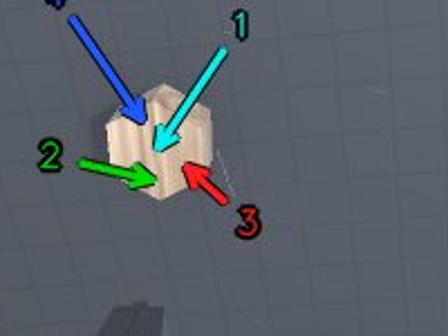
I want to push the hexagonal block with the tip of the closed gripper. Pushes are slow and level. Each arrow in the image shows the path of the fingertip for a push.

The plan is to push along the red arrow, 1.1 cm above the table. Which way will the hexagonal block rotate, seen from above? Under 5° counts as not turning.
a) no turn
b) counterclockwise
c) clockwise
a
